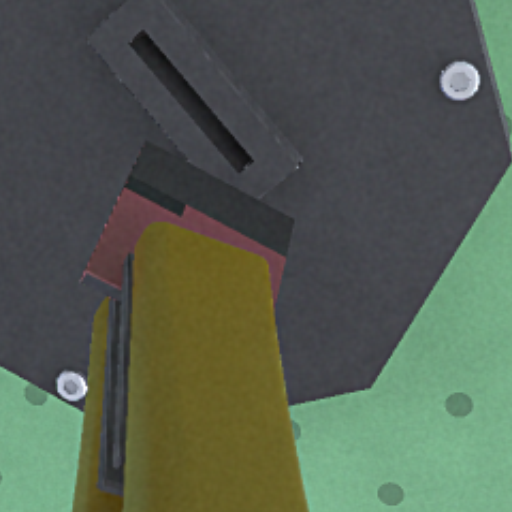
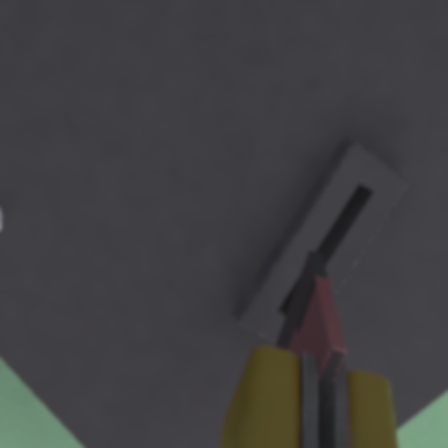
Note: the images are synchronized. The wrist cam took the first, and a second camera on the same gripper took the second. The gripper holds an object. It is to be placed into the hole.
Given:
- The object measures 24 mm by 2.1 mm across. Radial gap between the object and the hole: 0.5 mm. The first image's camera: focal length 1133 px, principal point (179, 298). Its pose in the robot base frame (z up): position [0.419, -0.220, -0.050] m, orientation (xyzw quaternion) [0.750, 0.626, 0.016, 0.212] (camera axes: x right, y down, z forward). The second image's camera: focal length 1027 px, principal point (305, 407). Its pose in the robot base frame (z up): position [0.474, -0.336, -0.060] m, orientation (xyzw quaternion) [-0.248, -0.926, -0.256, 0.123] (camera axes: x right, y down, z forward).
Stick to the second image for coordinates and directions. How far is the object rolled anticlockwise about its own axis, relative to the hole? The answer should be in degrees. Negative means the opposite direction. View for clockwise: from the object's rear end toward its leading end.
18

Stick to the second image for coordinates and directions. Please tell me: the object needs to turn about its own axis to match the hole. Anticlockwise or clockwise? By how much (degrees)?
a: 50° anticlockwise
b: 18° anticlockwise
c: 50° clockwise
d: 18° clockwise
d

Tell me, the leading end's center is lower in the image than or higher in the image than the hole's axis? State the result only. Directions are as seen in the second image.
Lower

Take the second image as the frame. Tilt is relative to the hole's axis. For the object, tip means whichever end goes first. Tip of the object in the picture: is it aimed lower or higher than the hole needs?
higher

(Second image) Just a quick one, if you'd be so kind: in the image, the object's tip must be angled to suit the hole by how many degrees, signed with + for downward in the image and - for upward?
+5°

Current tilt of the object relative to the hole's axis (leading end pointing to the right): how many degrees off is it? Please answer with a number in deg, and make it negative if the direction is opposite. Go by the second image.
16

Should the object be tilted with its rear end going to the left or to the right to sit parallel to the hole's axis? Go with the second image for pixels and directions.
Right

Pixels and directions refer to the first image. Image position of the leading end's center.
(218, 184)

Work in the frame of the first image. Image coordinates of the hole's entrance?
(191, 102)

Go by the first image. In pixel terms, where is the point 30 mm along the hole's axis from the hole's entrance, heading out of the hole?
(134, 146)

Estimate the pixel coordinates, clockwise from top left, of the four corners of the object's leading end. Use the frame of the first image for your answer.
(146, 139), (295, 218), (287, 229), (140, 150)

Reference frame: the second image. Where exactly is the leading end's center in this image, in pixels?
(291, 318)

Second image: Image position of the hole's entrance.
(324, 252)

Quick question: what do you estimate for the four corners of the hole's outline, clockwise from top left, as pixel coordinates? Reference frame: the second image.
(359, 182), (374, 191), (290, 320), (276, 311)

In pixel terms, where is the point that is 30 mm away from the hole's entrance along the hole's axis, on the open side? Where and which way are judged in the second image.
(404, 313)

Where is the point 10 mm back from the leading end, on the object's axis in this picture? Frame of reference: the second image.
(295, 348)

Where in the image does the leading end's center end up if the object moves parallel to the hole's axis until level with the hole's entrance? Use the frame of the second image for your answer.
(275, 303)

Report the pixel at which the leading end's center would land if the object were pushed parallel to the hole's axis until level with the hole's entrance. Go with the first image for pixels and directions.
(228, 172)

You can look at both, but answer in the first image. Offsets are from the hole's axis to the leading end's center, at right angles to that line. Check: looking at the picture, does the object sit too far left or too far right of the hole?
Too far right

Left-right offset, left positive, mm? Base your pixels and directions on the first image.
-5.7 mm
